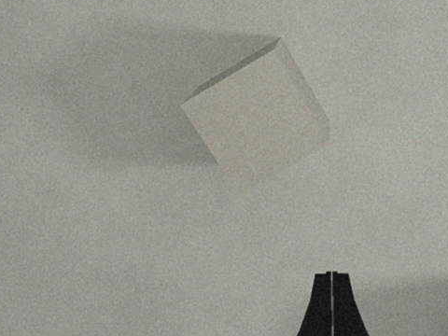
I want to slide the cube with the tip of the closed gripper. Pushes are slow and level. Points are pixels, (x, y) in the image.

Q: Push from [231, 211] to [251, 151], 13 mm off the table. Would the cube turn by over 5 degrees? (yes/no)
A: no
